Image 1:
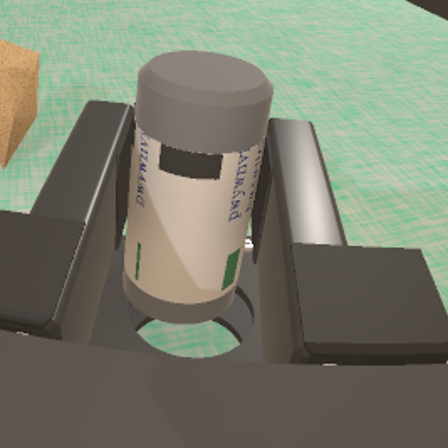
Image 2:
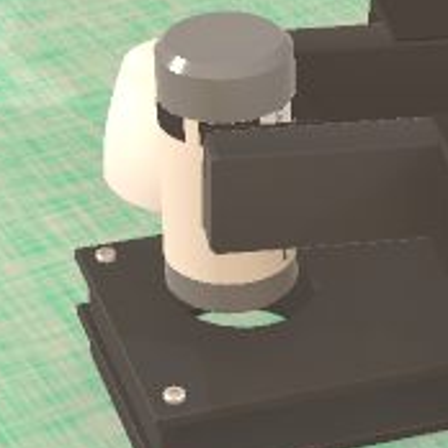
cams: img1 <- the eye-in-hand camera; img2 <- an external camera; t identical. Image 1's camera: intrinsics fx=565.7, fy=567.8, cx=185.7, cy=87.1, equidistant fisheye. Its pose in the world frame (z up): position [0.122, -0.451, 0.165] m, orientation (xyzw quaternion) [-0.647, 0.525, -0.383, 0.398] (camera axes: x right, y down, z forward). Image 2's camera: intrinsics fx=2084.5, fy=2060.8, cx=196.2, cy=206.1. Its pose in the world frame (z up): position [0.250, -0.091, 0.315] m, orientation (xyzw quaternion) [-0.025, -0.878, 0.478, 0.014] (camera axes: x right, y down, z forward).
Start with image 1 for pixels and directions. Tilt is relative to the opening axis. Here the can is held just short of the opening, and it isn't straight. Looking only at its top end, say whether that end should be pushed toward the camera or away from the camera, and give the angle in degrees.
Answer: Toward the camera, 2°
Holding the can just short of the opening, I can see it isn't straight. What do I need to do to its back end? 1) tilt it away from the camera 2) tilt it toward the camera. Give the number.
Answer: 2
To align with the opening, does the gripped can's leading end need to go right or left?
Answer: right
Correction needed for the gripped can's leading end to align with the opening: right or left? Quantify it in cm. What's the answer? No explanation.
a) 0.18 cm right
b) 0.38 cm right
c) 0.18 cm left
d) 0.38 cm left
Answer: b
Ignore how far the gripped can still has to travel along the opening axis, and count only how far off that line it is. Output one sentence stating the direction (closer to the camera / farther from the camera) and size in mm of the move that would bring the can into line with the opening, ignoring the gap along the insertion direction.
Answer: Move it 2.8 mm closer to the camera.
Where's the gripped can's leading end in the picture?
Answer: (178, 291)
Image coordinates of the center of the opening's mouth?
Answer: (191, 310)
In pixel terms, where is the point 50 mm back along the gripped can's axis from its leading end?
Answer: (203, 101)
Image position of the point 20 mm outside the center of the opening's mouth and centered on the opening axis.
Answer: (199, 247)
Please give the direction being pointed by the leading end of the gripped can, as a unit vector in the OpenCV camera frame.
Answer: [-0.11, 0.93, 0.36]
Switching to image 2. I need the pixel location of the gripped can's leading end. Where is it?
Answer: (231, 282)
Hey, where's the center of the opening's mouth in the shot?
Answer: (241, 283)
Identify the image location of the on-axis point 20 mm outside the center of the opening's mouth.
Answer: (243, 203)
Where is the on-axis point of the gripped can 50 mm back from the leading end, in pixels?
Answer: (224, 69)
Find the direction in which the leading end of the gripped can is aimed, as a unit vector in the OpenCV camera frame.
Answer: [0.04, 0.85, 0.52]
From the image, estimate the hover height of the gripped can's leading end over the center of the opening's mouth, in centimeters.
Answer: 0.33 cm
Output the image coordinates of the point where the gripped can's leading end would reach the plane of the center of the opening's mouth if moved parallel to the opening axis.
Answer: (231, 295)
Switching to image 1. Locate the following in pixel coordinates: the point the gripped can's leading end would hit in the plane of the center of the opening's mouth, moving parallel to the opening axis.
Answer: (177, 300)
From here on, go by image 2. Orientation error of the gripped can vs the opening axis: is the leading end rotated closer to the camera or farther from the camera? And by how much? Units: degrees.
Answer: closer, 1°
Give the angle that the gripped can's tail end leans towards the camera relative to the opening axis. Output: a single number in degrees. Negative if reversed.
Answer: -1
